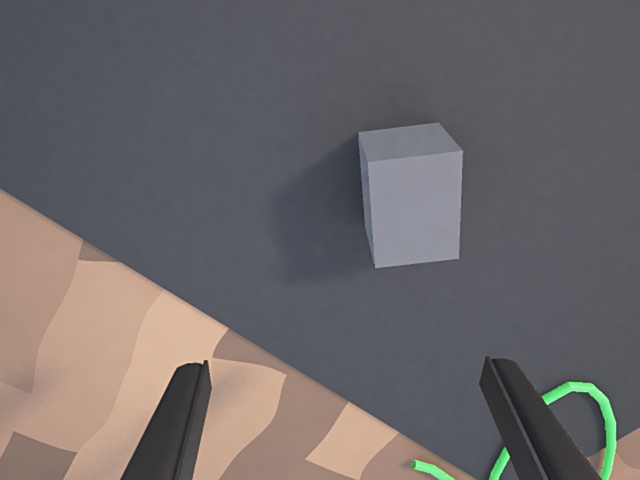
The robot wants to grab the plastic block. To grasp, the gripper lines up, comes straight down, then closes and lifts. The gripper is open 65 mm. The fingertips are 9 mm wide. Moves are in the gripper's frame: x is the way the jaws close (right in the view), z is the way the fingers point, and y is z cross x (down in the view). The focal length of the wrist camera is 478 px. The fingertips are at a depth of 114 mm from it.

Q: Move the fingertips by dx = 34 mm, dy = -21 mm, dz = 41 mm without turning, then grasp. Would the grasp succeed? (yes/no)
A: yes

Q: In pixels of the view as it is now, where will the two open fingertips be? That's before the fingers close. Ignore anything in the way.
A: (342, 214) and (561, 213)
